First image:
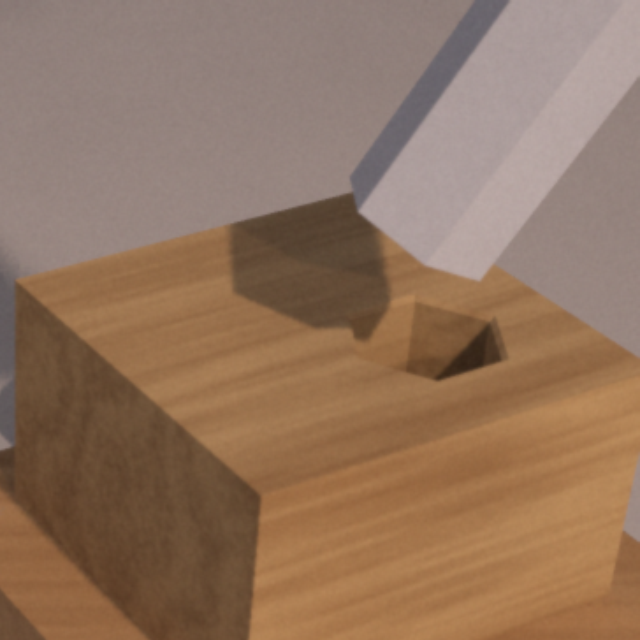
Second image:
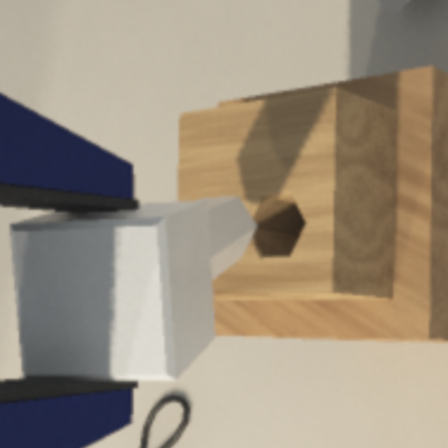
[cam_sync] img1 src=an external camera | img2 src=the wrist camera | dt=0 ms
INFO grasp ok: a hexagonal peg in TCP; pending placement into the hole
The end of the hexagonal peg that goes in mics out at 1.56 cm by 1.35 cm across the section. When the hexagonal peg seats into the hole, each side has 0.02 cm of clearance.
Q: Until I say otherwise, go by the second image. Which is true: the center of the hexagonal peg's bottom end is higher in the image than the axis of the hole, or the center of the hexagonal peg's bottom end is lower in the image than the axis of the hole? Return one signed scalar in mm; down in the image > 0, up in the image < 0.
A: 3

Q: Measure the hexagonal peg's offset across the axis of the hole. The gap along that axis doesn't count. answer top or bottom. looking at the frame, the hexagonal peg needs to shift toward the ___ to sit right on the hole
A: top

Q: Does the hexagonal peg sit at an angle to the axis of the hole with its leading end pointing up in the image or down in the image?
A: Up

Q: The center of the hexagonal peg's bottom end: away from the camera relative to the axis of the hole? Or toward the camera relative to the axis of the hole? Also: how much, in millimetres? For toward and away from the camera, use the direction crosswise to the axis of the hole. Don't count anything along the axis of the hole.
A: Away, 4 mm

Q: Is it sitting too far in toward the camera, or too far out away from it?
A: Too far out away from it

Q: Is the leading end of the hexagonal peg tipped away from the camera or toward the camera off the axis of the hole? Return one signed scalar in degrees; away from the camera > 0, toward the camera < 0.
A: 29

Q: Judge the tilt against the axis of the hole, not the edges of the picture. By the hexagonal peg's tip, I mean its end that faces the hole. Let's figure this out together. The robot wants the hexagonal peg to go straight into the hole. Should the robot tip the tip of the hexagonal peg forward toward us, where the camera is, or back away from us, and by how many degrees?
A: Forward toward us, 29 degrees.

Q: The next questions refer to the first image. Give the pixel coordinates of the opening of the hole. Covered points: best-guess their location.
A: [425, 336]

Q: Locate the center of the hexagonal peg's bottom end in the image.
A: [413, 228]

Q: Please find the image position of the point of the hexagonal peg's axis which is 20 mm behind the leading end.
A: [550, 45]

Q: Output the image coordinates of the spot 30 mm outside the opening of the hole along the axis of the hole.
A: [466, 38]

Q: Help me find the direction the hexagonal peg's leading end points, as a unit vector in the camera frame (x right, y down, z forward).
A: [-0.49, 0.70, 0.52]

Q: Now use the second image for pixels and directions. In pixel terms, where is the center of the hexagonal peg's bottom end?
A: [222, 227]

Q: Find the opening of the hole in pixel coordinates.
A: [275, 225]

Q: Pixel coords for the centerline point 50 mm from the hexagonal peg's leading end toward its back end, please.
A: [168, 258]

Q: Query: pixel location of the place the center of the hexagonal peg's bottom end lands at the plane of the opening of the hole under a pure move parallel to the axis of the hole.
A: [258, 233]

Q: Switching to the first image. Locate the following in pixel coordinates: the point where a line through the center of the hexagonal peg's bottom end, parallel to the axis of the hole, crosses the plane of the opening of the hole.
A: [397, 355]

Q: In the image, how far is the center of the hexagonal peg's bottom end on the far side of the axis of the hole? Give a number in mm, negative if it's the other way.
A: -4
